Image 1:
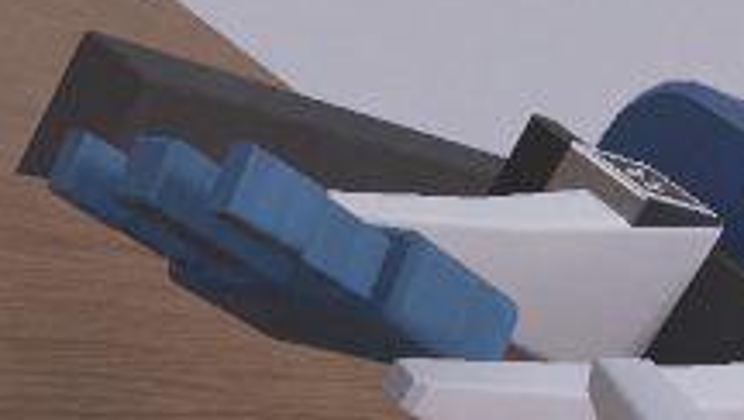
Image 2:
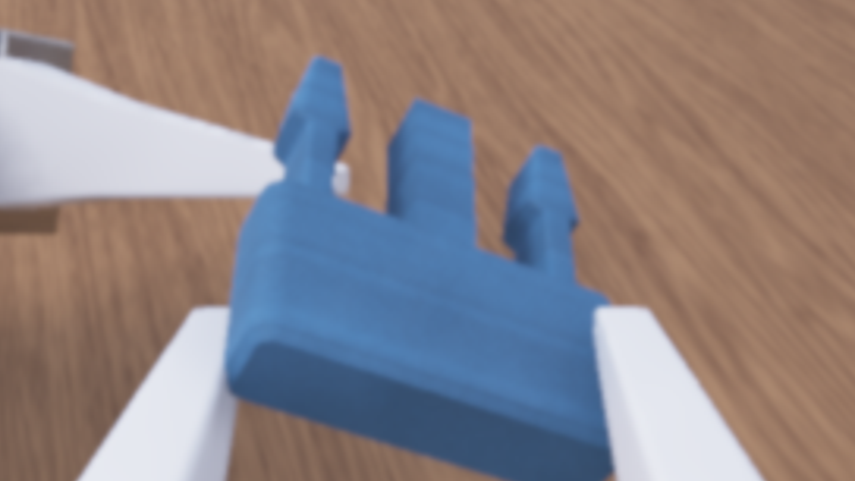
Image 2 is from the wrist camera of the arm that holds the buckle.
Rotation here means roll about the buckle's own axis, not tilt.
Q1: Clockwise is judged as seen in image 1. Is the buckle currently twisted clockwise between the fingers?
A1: No

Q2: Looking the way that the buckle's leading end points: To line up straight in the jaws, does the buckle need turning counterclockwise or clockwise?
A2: Counterclockwise

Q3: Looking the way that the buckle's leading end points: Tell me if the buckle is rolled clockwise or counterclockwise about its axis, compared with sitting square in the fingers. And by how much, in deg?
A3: Clockwise, 26°

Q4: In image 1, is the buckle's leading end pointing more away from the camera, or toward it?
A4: Toward

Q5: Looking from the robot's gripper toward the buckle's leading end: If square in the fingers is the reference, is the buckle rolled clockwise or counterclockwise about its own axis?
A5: Clockwise
